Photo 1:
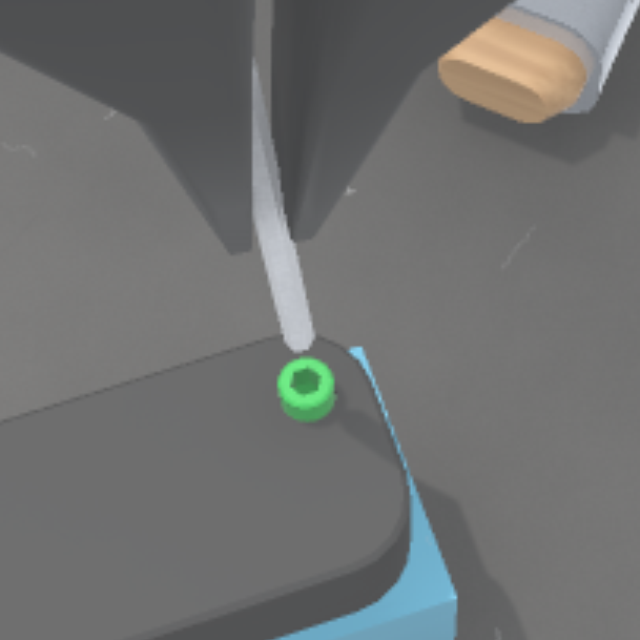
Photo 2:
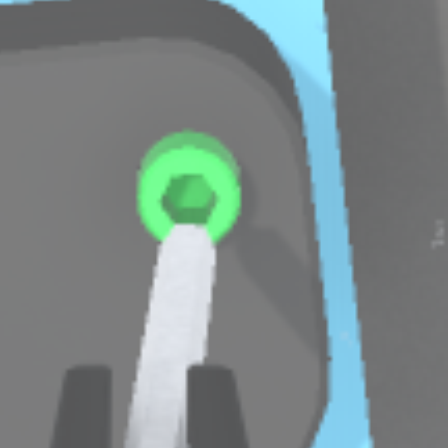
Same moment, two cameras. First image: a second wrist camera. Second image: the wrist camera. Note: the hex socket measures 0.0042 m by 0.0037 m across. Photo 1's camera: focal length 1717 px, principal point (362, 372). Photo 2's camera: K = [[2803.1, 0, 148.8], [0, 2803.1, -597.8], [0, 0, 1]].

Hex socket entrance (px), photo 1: (305, 381)
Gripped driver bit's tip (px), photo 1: (299, 340)
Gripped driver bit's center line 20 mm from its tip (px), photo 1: (281, 261)
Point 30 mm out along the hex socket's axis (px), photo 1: (290, 265)
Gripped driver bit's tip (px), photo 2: (188, 247)
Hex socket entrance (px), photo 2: (189, 200)
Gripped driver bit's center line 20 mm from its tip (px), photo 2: (172, 355)
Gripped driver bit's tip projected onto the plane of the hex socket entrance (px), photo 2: (188, 197)
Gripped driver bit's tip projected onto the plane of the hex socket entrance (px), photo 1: (305, 380)
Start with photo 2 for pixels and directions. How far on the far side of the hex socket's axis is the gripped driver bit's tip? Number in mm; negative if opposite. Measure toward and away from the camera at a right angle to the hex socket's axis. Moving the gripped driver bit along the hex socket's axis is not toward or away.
-0.2
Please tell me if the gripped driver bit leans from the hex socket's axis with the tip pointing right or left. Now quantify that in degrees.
2.6° right
